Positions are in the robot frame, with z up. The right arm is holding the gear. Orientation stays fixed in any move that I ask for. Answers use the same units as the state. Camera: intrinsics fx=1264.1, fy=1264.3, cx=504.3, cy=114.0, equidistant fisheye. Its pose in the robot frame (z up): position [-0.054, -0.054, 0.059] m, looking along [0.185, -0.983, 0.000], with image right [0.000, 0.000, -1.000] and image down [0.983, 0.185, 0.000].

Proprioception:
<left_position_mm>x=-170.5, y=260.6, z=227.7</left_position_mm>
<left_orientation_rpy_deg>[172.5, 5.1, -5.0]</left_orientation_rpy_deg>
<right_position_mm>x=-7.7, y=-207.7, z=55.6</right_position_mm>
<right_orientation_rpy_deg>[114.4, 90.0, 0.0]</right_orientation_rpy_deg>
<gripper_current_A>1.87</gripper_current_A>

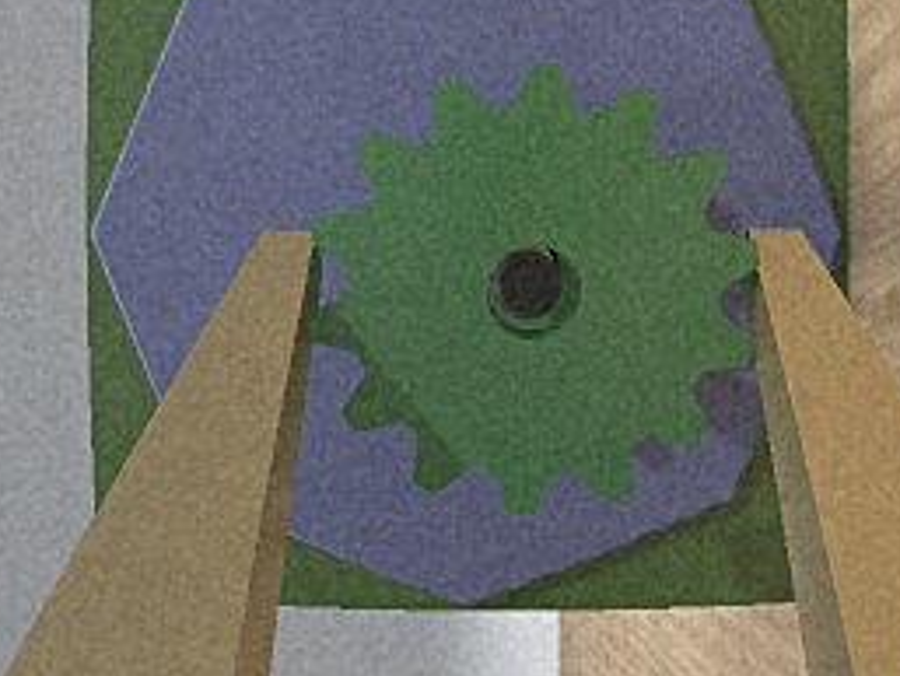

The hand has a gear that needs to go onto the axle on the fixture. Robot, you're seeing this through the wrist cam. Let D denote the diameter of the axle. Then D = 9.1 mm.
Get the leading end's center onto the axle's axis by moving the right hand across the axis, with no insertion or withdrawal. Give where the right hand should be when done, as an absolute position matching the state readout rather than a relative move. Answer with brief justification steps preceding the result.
Now at x=-7.7, y=-207.7, z=55.6
Move by x=0.3, y=0.1, z=0.7
x: -7.7 + 0.3 = -7.4
y: -207.7 + 0.1 = -207.6
z: 55.6 + 0.7 = 56.3
So: x=-7.4, y=-207.6, z=56.3
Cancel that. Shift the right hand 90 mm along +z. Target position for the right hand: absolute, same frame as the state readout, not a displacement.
x=-7.7, y=-207.7, z=145.6
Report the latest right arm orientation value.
[114.4, 90.0, 0.0]
